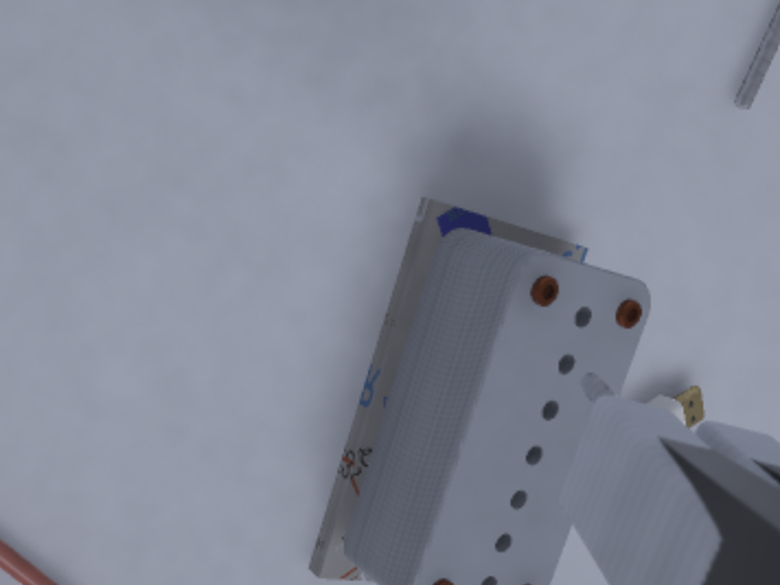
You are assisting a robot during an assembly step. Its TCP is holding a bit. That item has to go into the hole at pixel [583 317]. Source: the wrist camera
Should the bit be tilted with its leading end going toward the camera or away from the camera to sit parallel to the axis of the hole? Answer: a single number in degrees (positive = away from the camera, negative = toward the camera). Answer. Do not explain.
-27

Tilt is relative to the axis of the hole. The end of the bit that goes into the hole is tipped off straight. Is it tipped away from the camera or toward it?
away

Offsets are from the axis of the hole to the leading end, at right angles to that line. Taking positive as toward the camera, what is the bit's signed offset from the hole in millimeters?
+5 mm

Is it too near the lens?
Yes
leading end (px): [589, 382]
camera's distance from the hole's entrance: 17.2 cm
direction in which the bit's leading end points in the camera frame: [-0.01, -0.35, 0.94]
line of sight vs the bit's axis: 23 degrees
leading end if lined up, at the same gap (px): [636, 335]
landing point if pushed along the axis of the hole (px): [537, 360]
